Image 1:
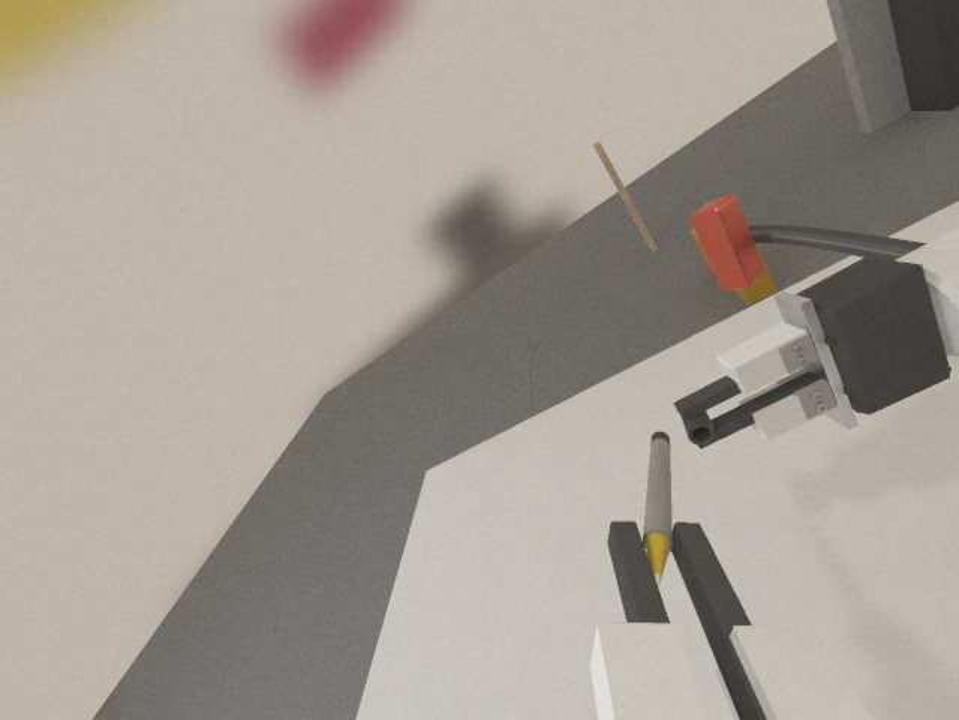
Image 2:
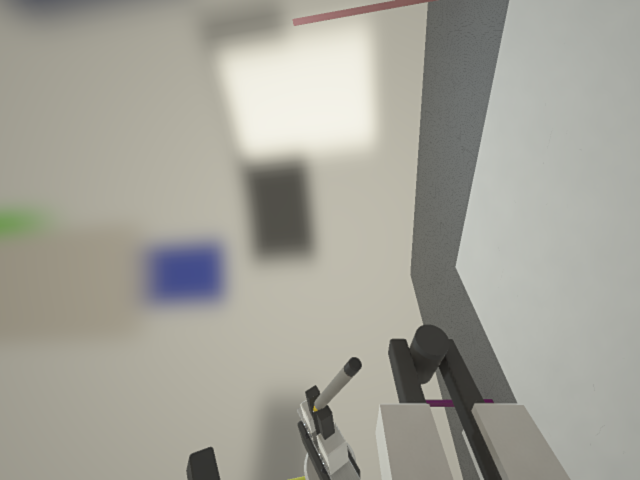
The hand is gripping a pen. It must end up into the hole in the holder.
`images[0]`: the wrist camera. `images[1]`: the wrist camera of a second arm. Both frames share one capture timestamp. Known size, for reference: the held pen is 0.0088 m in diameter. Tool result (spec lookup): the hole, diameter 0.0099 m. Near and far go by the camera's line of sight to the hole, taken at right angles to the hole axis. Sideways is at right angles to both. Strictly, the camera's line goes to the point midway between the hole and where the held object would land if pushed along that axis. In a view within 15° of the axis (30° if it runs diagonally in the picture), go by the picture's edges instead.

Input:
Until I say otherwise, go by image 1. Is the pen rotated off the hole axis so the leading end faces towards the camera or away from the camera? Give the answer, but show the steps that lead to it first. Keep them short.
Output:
Leading end at [660, 438]
50 mm back along its center line: [659, 488]
If it were straight, that would be at [679, 515]
The difference has a component of 27.2 px towards the camera
At about 1.95 px/mm, that's 27.2 / 1.95 = 13.9 mm
Its back end leans asin(13.9 / 50) = 16° that way, so its leading end points away from the camera
So: Away
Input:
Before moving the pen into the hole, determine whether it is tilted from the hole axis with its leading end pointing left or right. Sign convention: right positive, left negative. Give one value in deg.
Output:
5
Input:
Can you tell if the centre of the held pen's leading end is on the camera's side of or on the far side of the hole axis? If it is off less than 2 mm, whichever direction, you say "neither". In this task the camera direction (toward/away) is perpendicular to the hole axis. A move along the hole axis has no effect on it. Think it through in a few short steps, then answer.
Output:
Image 1: leading end at [660, 438], hole at [701, 435]
Image 2: leading end at [355, 363], hole at [417, 369]
Let g be the gap along the axis, d the offset away from image 1's camera, and s the offset to the right in image 1
s ≈ -20.2 mm
In image 1 it looks -3.4 mm out along the axis: 0.62 g + 0.78 d + 0.05 s = -3.4
In image 2 it looks 16.9 mm out along the axis: 0.48 g - 0.61 d + 0.63 s = 16.9
Solving: g = 28.8 mm, d = -25.9 mm
So: Camera's side
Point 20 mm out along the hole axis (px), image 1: [711, 458]
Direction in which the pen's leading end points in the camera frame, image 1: [0.38, -0.22, 0.90]
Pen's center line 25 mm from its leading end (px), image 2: [342, 377]
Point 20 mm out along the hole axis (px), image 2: [409, 385]
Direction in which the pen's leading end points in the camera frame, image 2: [0.29, -0.69, -0.66]
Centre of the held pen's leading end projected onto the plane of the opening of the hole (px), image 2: [359, 339]
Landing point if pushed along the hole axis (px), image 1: [652, 407]
